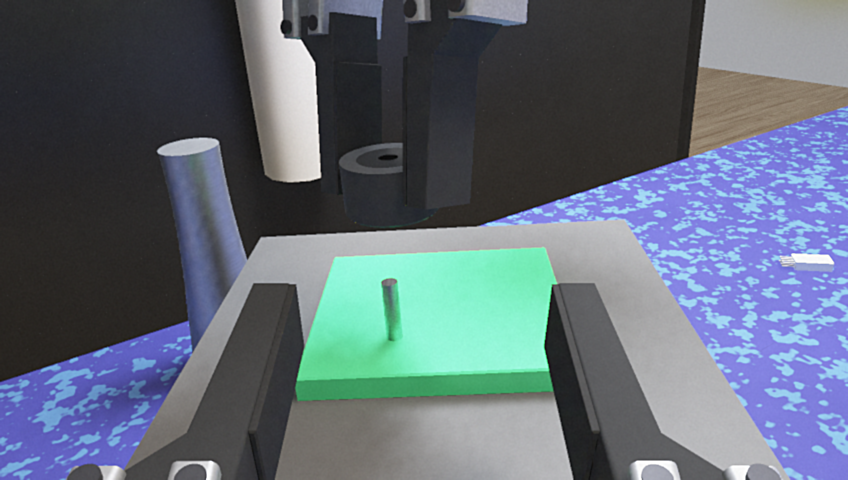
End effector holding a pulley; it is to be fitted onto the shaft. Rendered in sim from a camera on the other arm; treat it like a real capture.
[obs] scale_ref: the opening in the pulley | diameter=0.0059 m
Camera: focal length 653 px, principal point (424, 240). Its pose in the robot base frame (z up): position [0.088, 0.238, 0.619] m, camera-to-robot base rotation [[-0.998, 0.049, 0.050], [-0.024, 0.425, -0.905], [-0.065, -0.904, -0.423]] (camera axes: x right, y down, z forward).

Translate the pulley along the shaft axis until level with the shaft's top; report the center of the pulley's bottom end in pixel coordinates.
(399, 275)

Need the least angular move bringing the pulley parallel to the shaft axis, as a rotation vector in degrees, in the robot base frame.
[0, 0, 0]

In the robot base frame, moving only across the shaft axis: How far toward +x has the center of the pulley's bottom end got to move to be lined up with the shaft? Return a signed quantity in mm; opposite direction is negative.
3

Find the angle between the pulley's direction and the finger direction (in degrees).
14

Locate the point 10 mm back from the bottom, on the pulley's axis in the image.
(390, 177)

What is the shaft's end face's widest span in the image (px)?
17

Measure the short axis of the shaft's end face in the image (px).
8

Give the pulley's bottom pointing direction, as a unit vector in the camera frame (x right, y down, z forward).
[0.07, 0.90, 0.42]

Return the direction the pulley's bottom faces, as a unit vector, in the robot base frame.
[0.00, 0.00, -1.00]

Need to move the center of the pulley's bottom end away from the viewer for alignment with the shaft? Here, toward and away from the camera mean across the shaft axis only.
No

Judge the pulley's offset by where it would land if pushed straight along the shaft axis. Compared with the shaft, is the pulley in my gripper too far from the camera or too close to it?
It's too far from the camera.

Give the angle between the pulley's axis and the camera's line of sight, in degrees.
68

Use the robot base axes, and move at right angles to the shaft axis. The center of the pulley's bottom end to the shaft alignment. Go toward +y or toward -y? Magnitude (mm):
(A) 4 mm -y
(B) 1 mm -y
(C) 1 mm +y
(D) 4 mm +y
D

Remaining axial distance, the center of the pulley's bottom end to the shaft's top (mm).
23 mm

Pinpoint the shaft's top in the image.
(389, 281)

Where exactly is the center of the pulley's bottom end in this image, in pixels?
(393, 209)

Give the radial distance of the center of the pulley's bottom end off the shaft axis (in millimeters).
5
